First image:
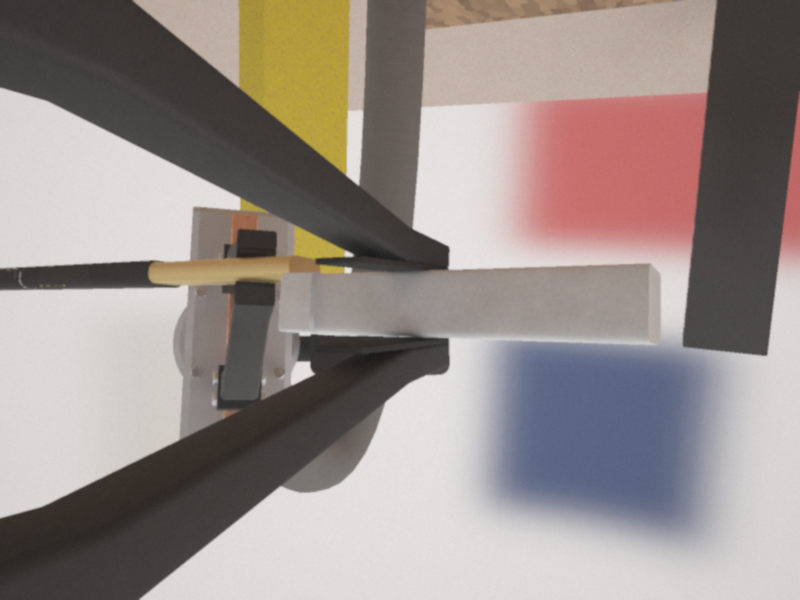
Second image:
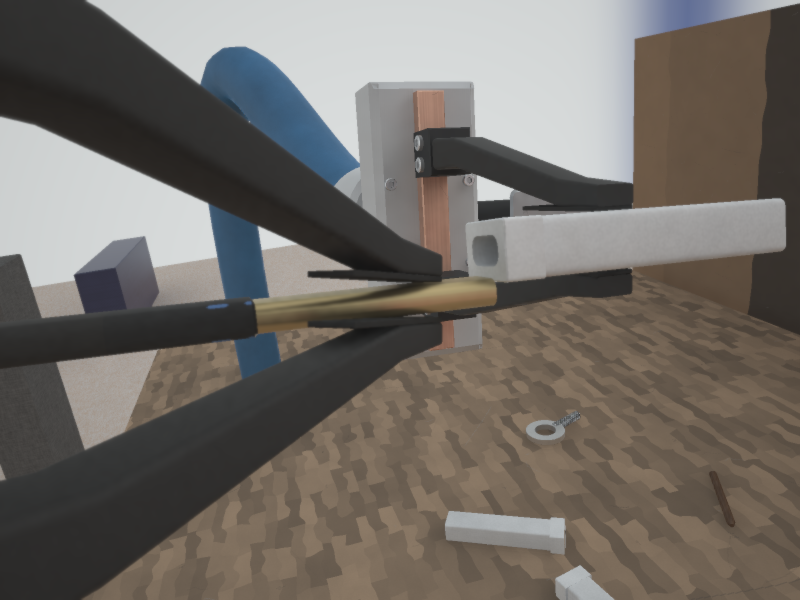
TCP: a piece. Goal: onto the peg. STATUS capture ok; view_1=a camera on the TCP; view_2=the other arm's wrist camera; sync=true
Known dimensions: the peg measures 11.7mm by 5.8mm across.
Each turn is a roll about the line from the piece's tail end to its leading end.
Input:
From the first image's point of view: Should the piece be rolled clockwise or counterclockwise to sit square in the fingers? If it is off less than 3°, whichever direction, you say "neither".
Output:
Counterclockwise

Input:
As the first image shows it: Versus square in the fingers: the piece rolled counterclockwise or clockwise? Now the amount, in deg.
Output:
Clockwise, 5.1°

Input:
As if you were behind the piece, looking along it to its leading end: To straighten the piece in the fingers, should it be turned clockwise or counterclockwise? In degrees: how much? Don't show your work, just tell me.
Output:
Counterclockwise, 5.1°
